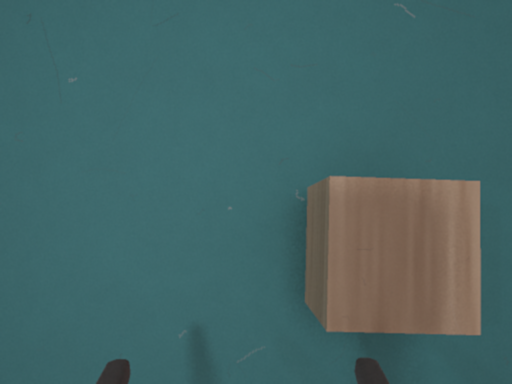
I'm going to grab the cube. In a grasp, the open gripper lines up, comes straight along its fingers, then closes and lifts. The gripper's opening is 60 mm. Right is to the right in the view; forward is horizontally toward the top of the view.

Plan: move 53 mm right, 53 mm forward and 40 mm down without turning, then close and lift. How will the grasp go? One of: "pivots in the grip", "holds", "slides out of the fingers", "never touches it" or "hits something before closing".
holds
